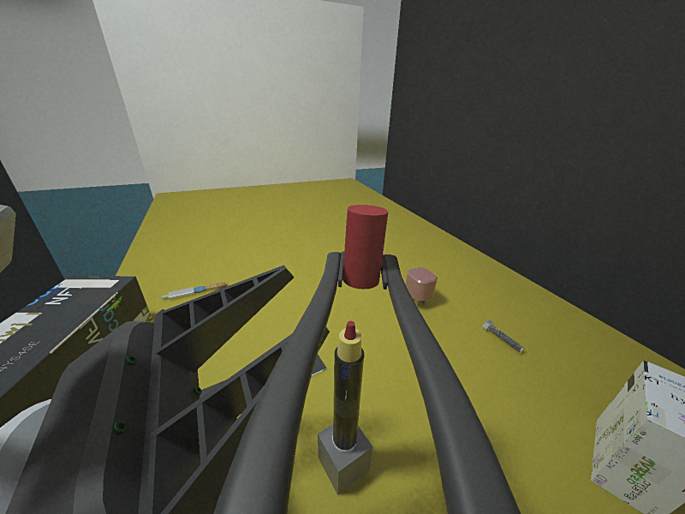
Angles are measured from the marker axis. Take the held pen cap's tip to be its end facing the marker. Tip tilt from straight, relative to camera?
5° toward the camera.
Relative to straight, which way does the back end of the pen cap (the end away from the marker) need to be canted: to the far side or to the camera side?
Camera side
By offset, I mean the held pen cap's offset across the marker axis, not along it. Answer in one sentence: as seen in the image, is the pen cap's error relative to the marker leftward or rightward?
Its error is rightward.
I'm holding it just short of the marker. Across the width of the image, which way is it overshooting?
To the right.
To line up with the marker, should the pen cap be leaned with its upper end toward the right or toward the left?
Its upper end should be leaned toward the left.
